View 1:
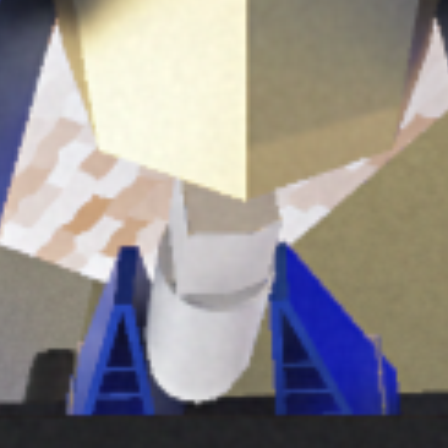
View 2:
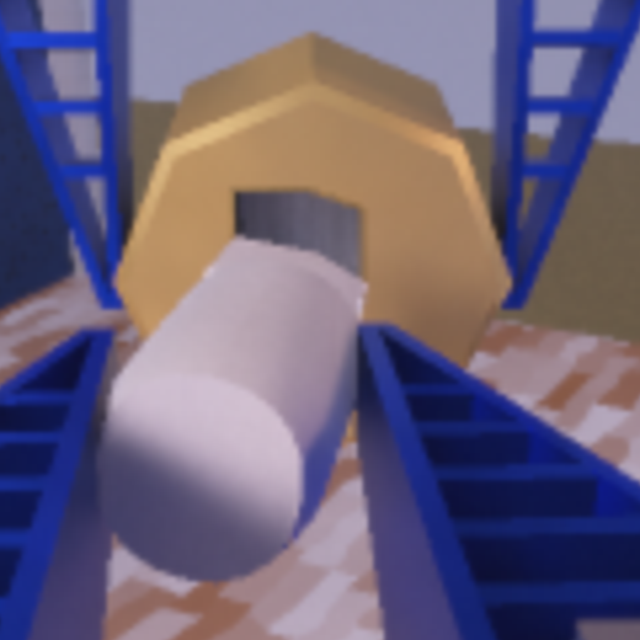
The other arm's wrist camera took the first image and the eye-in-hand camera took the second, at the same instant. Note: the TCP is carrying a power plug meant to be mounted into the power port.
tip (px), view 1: [230, 194]
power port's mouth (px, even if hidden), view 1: [232, 78]
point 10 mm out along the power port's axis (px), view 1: [233, 128]
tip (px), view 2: [292, 315]
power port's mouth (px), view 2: [298, 253]
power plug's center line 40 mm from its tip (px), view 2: [200, 475]
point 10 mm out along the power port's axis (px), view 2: [297, 283]
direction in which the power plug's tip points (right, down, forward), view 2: [0.19, -0.37, 0.91]
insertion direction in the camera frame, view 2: [0.02, -0.46, 0.89]
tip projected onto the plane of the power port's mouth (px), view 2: [293, 240]
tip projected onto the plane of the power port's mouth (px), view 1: [228, 87]
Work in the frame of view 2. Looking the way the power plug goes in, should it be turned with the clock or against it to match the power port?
Against it
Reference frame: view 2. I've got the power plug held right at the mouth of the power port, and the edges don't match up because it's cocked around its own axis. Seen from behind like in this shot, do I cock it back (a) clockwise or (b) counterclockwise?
b
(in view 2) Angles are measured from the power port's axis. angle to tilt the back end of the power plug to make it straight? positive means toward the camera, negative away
-5°
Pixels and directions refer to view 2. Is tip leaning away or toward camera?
away
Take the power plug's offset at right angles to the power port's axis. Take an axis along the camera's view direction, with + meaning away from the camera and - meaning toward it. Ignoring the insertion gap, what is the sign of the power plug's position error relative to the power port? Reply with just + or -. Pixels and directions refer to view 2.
-
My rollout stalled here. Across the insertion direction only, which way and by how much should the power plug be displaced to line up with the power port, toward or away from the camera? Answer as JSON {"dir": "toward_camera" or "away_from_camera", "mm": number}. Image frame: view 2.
{"dir": "away_from_camera", "mm": 2}
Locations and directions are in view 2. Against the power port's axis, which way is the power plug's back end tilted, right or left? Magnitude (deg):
left, 9°
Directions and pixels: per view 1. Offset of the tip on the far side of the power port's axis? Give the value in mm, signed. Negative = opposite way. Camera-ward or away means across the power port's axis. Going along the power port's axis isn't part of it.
-2
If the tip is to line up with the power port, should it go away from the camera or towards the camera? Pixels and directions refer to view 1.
away
